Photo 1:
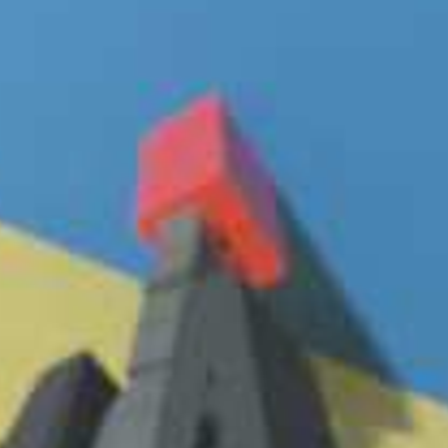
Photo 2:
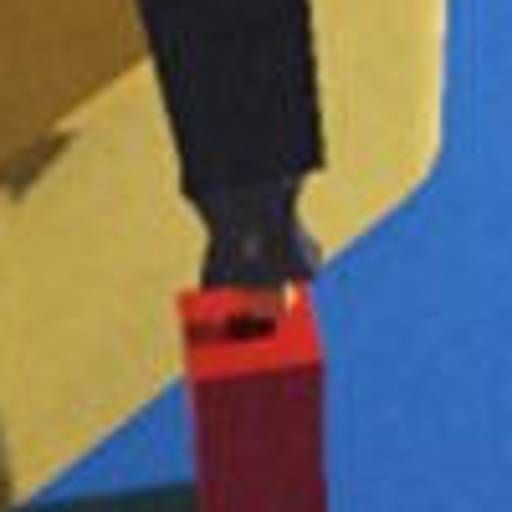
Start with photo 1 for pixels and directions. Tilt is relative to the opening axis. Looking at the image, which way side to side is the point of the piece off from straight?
Right

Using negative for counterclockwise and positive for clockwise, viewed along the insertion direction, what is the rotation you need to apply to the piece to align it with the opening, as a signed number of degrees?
-10.1°

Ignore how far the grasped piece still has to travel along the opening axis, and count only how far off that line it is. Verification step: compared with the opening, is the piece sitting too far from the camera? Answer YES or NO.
NO

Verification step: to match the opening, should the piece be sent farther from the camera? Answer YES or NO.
YES

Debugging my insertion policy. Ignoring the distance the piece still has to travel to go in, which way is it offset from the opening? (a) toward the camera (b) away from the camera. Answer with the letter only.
a

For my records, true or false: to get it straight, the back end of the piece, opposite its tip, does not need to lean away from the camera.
True

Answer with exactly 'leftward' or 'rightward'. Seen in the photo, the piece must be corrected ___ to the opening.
rightward

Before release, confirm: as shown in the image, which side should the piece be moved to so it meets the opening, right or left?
Right

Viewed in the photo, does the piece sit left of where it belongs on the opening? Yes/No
Yes
